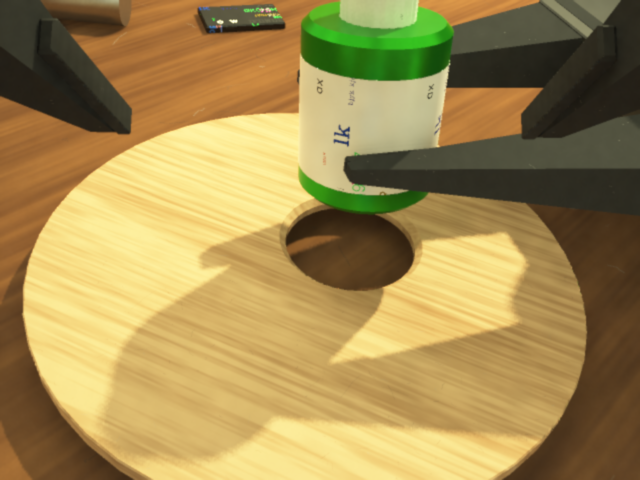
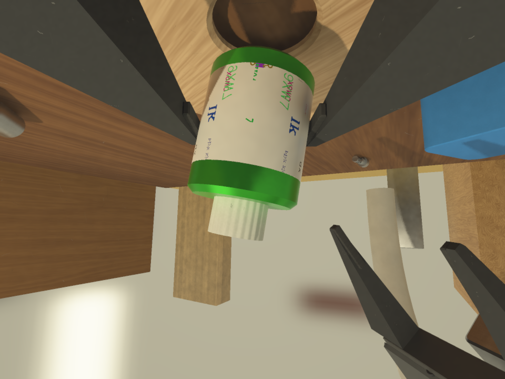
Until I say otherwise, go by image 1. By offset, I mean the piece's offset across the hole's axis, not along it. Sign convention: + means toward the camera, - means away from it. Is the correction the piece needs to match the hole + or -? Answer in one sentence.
The correction is +.
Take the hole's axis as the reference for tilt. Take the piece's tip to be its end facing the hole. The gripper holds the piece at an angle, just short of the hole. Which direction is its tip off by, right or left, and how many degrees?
Right, 4 degrees
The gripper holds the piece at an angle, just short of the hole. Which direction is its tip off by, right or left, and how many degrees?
Right, 4 degrees
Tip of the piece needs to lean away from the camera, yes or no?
Yes
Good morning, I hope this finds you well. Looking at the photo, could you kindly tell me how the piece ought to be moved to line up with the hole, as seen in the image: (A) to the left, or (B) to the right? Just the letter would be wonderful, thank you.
A
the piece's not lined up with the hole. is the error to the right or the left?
to the right
